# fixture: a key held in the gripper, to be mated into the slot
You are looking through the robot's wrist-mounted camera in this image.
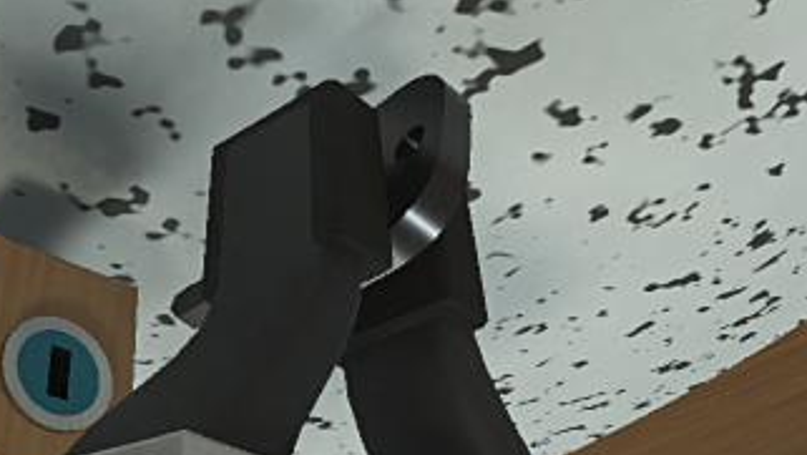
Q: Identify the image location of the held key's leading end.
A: (180, 308)

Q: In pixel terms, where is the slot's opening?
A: (59, 372)

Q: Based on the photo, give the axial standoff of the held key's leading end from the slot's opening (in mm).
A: 28.4 mm

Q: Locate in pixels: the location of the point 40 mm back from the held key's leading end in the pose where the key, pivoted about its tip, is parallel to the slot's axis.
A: (420, 155)

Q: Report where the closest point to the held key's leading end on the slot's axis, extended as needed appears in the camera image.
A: (167, 310)

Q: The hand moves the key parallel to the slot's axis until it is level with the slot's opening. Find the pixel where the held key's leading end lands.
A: (71, 371)

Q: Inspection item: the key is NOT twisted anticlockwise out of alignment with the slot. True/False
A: True

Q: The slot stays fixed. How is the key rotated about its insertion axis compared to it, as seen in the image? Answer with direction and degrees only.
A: clockwise 18.2 degrees

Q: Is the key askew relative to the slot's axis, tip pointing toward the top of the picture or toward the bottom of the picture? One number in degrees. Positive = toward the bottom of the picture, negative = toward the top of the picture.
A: -0.1

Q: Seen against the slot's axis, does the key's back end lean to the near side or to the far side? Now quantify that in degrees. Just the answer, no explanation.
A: near side, 0.9°

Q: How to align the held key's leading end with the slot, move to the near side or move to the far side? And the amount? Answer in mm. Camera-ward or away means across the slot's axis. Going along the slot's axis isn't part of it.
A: near side, 1.9 mm

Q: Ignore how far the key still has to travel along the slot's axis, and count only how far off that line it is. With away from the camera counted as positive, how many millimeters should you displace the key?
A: -1.9 mm

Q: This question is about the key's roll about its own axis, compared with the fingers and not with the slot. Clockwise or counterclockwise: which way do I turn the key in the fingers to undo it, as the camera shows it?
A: counterclockwise

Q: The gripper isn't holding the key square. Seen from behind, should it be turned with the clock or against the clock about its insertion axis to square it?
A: It should be turned against the clock.
